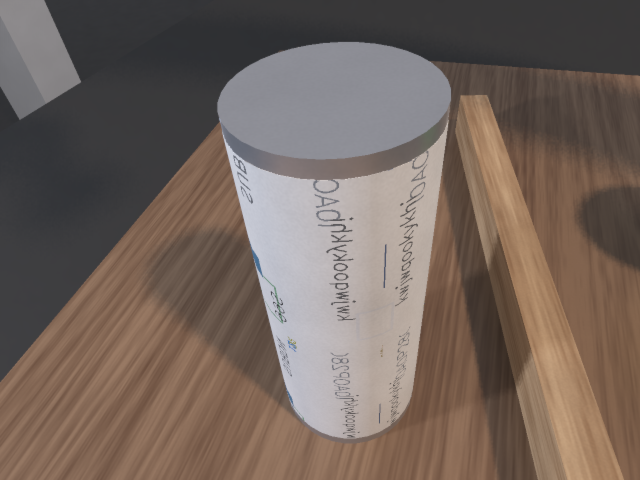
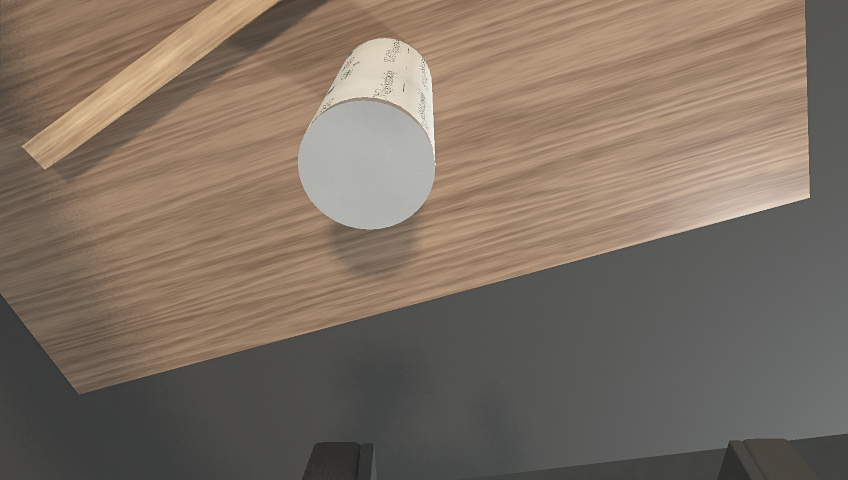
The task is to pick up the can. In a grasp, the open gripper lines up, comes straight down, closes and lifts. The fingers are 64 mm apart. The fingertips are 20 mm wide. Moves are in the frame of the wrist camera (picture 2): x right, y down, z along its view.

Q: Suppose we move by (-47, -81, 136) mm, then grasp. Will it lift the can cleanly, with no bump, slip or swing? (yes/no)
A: yes

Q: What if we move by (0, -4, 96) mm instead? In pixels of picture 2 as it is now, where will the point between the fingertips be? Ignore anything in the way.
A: (490, 357)

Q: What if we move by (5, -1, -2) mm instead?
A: (574, 477)
